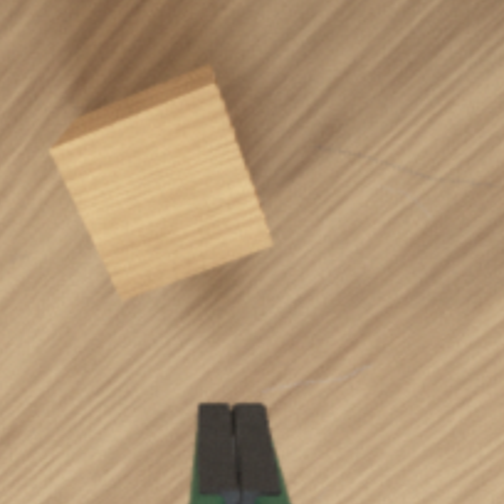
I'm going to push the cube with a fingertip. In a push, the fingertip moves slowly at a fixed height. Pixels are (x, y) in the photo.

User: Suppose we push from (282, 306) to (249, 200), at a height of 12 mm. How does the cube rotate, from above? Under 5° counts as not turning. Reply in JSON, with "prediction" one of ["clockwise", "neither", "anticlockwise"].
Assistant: {"prediction": "anticlockwise"}
